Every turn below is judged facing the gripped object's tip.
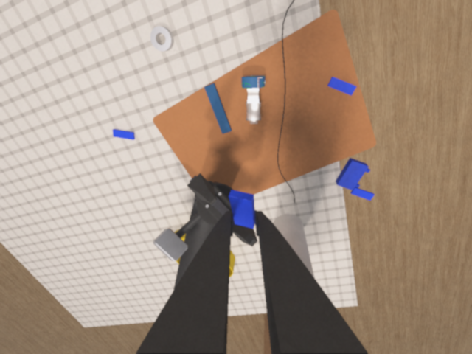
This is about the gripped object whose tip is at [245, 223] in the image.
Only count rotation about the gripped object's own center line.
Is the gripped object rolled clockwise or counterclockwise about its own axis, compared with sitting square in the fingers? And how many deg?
counterclockwise, 17°
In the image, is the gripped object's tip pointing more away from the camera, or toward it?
away
